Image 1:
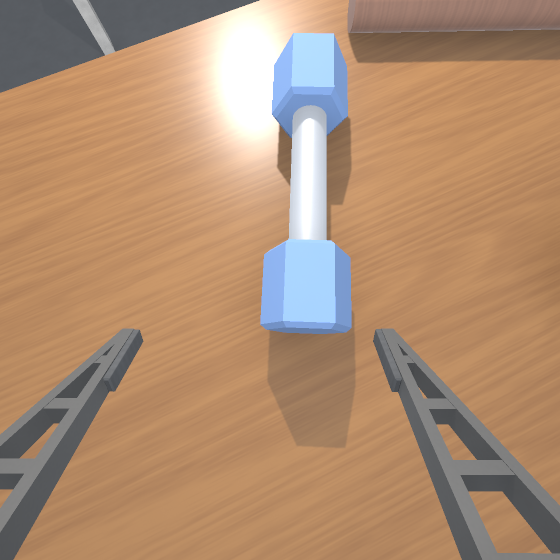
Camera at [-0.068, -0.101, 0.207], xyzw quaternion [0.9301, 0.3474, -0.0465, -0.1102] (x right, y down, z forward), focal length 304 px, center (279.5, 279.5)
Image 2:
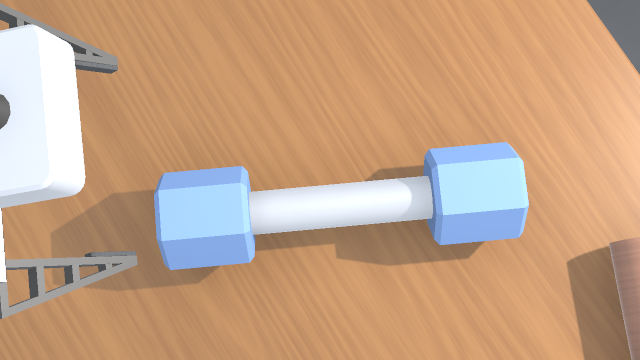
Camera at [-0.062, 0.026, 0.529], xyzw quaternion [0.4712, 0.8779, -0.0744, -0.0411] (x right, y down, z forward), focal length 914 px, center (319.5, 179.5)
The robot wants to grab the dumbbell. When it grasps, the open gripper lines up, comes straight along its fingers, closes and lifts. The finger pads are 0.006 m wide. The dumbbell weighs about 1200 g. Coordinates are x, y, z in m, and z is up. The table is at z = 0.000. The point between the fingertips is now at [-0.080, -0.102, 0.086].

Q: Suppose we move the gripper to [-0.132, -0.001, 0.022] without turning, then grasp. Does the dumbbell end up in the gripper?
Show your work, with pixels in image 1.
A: Open fingertips: [240, 178] and [374, 177]
Their height above the table: 0.022 m
Way in: clear.
The fingers overlap it by 0.022 m from their tips.
Width at the pads: 0.023 m
Once gripped, the pads press on it head-on.
Weight: about 1200 g
Center of mass: [308, 181]
The pads can hold that.
Answer: Yes.
